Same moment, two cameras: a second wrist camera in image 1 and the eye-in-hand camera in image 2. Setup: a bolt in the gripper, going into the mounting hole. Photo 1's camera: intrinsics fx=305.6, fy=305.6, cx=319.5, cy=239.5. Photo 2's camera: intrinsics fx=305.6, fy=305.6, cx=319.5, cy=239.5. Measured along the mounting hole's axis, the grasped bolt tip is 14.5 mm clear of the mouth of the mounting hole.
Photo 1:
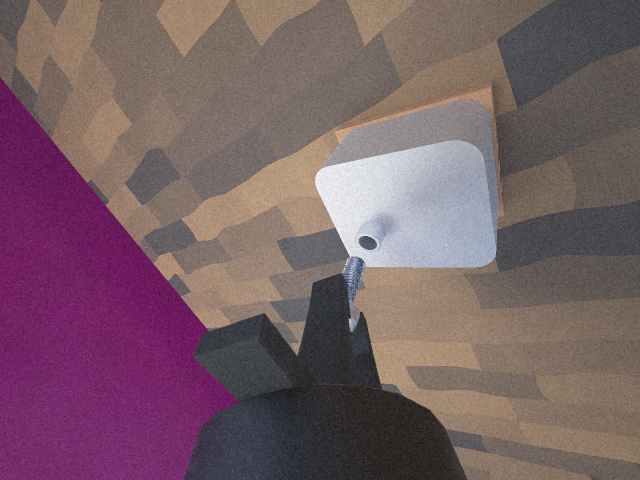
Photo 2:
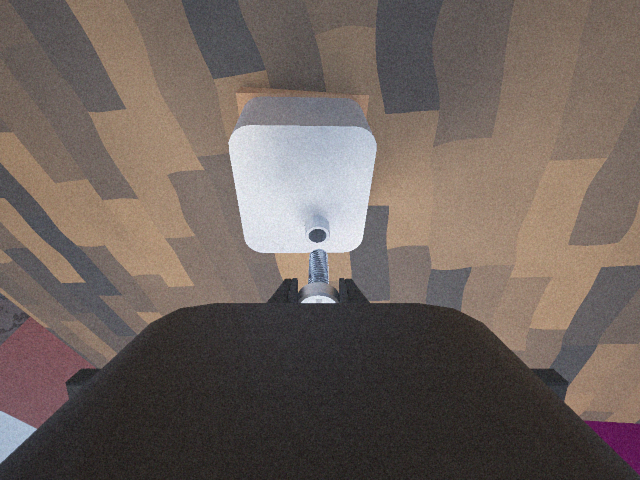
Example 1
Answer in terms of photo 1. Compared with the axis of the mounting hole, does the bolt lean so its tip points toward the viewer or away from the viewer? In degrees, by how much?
5 deg away

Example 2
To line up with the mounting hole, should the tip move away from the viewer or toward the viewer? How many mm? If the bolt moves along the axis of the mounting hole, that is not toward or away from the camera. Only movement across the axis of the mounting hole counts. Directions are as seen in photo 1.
0.8 mm toward

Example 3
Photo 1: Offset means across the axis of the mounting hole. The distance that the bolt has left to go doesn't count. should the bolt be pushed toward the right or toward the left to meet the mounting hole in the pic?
toward the right

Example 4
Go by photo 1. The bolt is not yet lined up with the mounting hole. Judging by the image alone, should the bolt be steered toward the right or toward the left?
Toward the right
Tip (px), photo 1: (356, 262)
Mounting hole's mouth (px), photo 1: (367, 243)
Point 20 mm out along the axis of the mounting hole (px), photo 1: (355, 270)
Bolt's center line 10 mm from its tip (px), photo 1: (351, 276)
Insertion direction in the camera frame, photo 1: [0.40, -0.66, 0.63]
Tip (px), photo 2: (318, 255)
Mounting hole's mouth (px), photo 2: (317, 235)
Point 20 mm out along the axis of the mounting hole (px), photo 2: (318, 261)
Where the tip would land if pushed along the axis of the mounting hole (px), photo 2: (317, 237)
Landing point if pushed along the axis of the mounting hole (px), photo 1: (365, 243)

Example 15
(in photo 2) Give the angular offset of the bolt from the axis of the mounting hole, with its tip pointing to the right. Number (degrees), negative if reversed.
+2

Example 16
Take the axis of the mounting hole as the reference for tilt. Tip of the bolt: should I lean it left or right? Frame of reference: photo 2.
Left.
